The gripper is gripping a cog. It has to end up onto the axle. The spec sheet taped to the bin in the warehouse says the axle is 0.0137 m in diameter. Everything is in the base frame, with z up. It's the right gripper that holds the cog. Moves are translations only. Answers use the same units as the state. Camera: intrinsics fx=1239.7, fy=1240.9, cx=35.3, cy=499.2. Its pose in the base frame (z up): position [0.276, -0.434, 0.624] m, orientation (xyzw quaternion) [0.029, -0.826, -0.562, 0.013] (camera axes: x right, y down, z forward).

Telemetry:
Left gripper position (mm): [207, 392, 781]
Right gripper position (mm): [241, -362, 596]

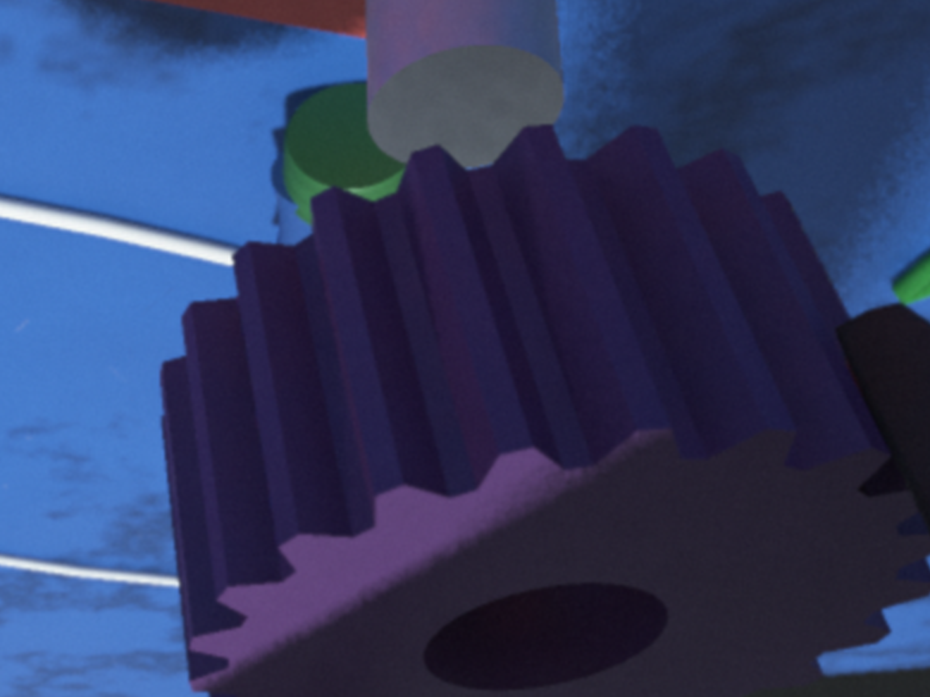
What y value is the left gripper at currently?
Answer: 392 mm
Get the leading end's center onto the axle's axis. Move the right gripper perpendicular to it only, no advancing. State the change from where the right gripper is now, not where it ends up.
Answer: [0, -2, 0]
